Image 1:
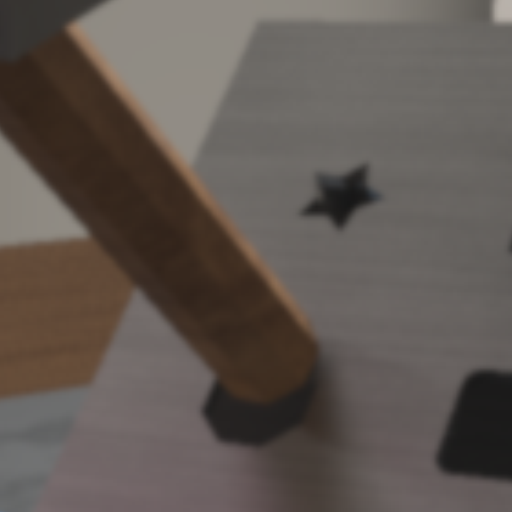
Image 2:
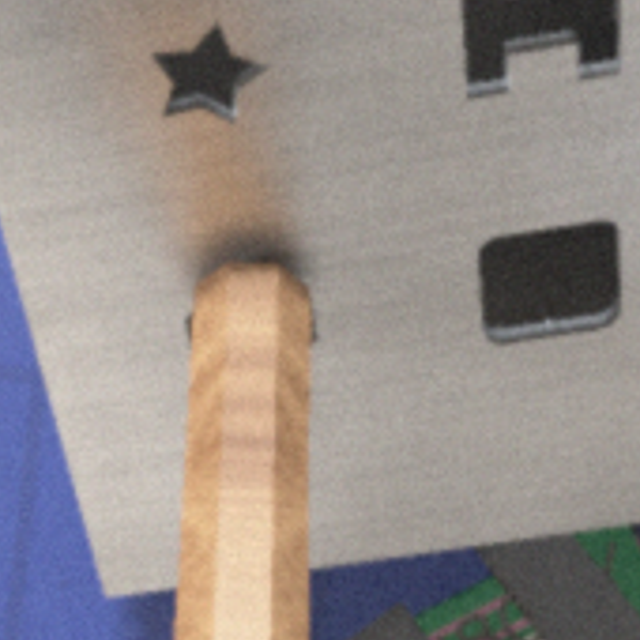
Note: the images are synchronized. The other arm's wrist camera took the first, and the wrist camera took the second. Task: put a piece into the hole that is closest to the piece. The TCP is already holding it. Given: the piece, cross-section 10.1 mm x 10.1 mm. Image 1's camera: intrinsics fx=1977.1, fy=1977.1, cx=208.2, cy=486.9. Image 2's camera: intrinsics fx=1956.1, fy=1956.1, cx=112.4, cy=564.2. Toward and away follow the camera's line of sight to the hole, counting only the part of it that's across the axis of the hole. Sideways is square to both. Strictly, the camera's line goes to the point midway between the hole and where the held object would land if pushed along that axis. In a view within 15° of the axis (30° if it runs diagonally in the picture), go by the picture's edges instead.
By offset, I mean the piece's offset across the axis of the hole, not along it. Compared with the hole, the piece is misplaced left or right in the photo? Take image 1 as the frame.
Right
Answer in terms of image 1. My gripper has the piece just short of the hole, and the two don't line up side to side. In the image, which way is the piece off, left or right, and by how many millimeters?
Right, 3 mm
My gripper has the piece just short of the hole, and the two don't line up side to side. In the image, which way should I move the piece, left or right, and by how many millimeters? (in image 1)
Left, 3 mm
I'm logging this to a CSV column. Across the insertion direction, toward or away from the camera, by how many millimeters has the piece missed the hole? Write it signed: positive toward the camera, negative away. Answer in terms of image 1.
-3
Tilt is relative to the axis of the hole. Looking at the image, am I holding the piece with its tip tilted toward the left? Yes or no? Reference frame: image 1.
No
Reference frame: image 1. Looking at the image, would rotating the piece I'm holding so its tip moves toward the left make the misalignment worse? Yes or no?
No
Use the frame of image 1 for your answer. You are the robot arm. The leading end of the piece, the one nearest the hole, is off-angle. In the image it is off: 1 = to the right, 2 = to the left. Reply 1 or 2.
1
